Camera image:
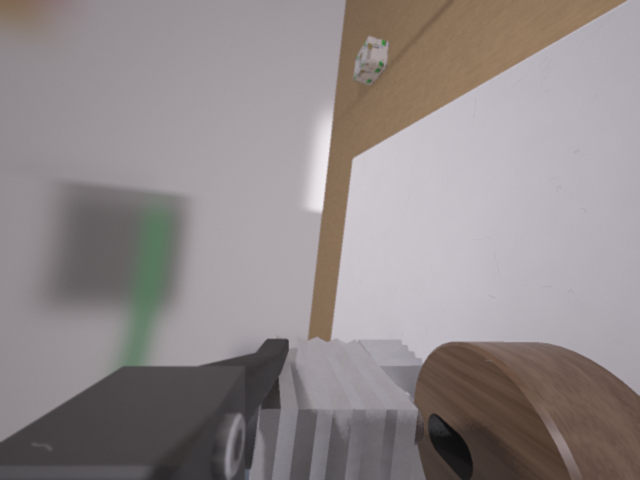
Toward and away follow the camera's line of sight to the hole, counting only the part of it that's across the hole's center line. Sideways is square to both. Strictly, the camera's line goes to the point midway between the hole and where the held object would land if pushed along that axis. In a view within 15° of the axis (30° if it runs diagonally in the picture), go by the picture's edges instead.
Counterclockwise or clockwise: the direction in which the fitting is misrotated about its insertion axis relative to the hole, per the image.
clockwise
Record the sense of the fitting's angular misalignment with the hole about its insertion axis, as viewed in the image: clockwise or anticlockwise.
clockwise
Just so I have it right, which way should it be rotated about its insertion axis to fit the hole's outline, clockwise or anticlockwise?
Anticlockwise
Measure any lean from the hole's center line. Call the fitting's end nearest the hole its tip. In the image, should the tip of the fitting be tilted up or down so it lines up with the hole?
up
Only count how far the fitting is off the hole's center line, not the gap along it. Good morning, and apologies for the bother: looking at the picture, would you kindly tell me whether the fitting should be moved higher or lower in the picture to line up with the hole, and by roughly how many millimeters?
Lower, by 11 mm
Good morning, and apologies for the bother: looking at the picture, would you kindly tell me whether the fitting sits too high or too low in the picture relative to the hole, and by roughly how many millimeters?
Too high, by 11 mm
